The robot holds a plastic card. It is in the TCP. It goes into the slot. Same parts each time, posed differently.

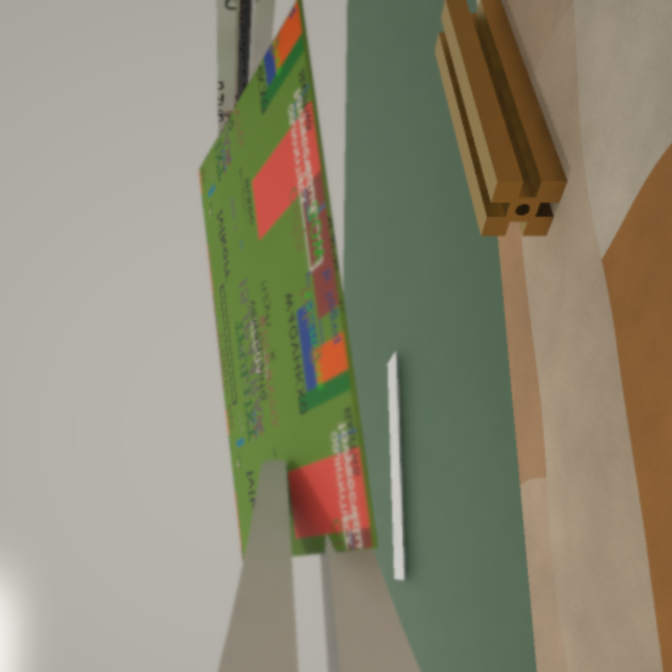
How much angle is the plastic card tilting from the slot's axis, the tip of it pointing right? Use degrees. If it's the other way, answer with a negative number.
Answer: -6

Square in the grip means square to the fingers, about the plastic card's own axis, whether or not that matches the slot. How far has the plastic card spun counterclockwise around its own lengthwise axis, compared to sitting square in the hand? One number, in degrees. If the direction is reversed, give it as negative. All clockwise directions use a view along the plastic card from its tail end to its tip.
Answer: -19

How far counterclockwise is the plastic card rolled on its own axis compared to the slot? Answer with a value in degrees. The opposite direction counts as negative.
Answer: -18

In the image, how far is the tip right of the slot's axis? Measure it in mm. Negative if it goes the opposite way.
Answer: -0.4

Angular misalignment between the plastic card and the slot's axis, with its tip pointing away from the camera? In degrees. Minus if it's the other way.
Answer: -4

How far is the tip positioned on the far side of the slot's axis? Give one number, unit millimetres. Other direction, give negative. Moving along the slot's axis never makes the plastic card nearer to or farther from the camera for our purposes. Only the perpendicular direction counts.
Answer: 4.0

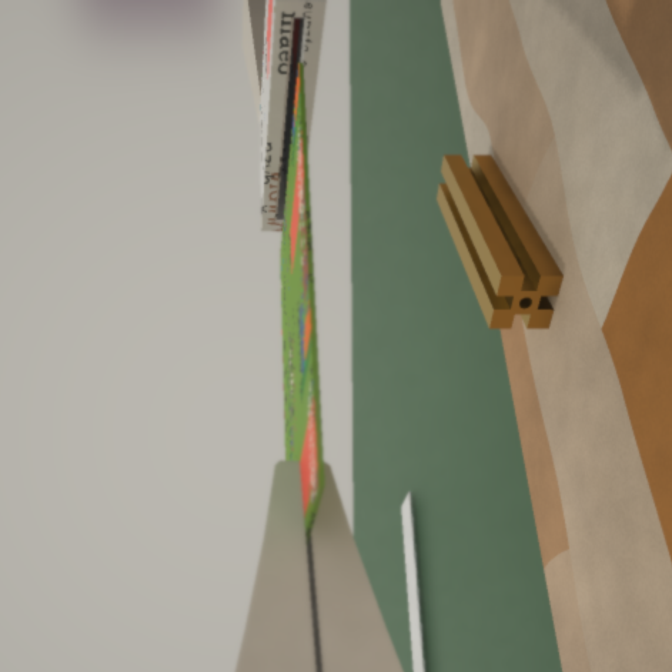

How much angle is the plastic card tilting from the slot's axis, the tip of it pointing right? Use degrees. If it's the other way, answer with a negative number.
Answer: 0

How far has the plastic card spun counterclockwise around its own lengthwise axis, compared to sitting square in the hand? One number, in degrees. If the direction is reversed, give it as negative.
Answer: 0

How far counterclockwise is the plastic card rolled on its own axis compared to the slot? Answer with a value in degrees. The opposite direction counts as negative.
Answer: 0

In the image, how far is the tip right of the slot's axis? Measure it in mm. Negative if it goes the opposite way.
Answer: 0.0

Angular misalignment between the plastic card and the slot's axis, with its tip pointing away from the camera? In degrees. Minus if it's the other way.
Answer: 0

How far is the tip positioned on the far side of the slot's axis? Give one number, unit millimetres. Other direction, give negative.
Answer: 0.0
